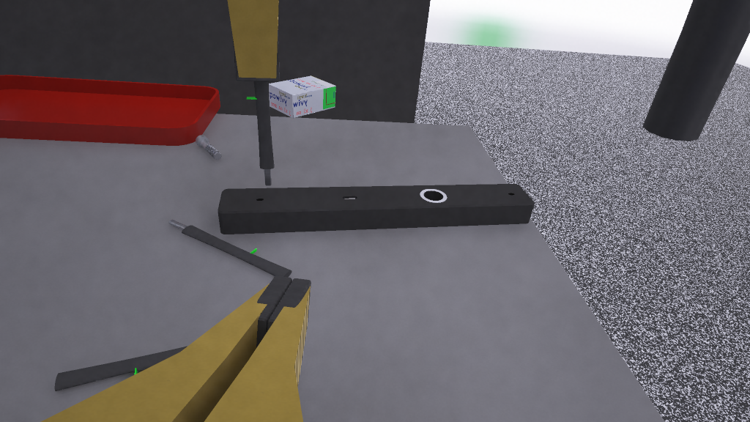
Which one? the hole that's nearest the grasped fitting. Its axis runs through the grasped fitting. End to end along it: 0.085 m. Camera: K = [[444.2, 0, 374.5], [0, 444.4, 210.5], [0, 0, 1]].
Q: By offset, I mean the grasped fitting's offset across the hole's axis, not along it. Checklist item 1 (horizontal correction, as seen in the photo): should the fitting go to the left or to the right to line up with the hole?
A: Left
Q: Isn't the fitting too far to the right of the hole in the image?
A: Yes
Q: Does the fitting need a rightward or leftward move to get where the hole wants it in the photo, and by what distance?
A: Leftward, 5.4 mm
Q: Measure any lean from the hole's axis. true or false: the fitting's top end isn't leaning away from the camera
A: true
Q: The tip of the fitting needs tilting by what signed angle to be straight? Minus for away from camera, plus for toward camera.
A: +13°
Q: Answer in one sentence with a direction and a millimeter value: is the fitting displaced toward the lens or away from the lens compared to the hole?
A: It is displaced 2.0 mm away from the lens.
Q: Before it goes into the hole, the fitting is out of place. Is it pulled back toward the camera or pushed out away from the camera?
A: Pushed out
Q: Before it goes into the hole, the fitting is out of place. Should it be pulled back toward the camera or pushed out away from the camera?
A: Pulled back
